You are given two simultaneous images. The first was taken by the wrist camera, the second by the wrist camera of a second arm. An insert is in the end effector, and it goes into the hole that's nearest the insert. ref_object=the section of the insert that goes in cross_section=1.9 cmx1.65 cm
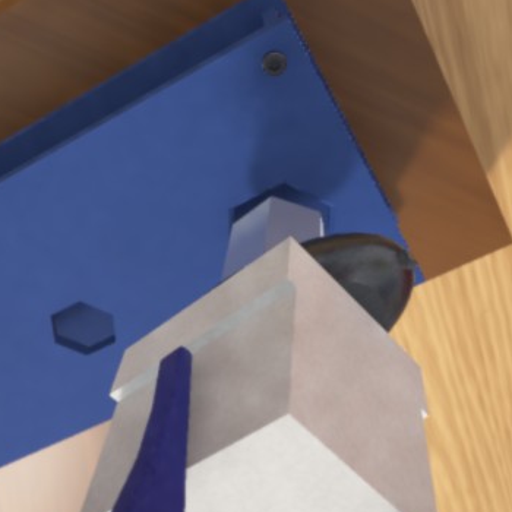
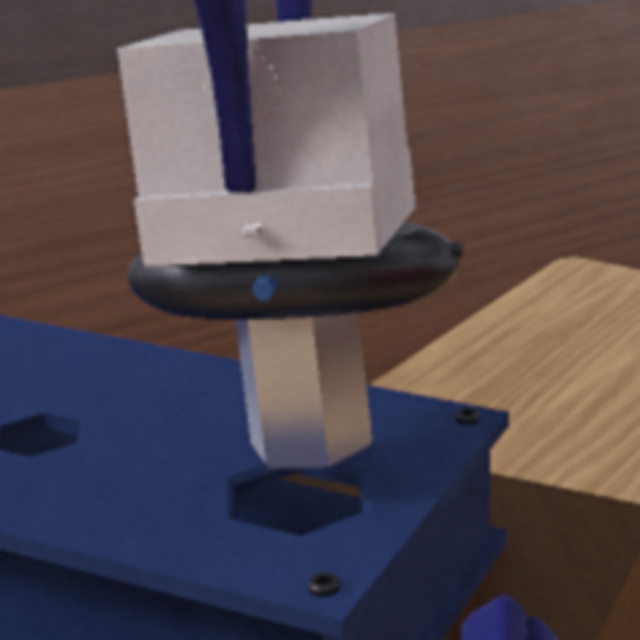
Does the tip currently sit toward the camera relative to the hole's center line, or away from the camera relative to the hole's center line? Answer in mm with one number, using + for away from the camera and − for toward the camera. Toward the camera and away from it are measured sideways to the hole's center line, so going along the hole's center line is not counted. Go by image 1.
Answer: -3.3
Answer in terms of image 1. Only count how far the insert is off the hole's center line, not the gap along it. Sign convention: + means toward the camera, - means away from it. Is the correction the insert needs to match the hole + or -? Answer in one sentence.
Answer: The correction is -.
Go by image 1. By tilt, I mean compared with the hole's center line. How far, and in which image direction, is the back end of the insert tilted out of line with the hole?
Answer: 8.5° to the left
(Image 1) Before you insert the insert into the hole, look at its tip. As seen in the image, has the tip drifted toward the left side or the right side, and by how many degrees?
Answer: The right side, 8.5 degrees
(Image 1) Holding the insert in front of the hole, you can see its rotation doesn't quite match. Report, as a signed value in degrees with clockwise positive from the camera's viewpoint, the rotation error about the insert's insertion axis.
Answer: -13.6 degrees
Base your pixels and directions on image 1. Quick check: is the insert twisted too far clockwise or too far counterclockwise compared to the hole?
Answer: counterclockwise
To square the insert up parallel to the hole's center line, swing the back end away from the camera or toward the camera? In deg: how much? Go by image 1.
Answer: 1.8° away
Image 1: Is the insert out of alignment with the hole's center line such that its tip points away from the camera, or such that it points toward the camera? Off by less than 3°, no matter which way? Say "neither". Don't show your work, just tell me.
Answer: neither
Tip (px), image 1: [281, 237]
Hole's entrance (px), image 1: [281, 233]
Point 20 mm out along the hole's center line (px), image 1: [292, 295]
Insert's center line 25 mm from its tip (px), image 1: [272, 322]
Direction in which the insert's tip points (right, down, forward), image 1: [0.13, -0.52, 0.84]
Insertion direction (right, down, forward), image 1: [-0.02, -0.53, 0.85]
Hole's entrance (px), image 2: [298, 492]
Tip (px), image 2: [311, 447]
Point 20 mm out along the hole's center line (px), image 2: [293, 374]
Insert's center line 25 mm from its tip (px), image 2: [293, 289]
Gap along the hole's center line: 6.4 mm
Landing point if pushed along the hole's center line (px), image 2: [313, 483]
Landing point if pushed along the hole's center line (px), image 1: [278, 219]
